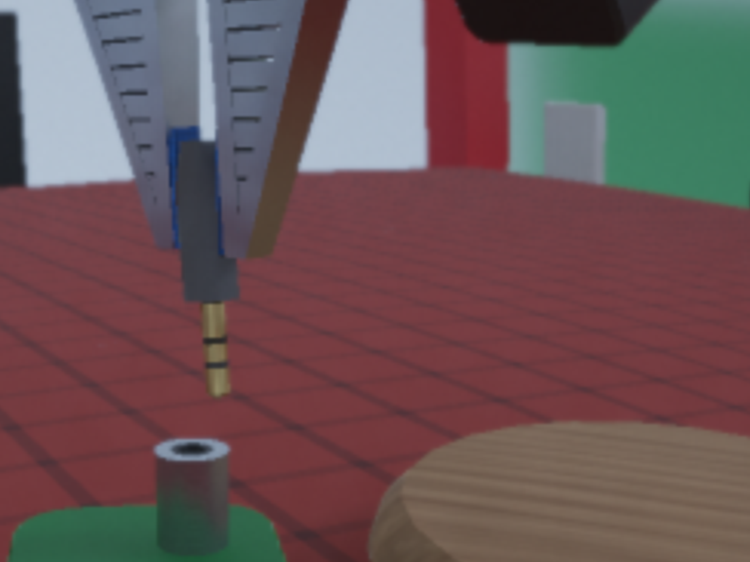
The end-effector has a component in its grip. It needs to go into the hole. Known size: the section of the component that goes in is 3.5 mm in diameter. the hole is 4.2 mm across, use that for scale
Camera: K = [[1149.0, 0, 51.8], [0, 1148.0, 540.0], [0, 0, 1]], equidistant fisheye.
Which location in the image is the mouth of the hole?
(191, 449)

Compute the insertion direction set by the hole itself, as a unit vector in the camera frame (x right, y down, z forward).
[0.06, 0.93, 0.37]

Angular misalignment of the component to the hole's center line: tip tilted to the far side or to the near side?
Near side

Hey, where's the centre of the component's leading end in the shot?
(218, 395)

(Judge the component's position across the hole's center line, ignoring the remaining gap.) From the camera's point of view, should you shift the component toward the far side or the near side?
The far side

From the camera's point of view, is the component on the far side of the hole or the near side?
The near side

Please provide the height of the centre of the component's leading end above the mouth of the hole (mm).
9

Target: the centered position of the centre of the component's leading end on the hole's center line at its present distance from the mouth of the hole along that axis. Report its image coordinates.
(190, 391)

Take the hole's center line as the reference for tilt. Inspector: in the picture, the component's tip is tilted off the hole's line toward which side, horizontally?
Right

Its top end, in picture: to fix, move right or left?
right

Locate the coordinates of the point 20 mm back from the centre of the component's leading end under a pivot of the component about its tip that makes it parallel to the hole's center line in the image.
(215, 259)

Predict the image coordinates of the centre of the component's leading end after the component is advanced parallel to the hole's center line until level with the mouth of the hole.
(219, 454)
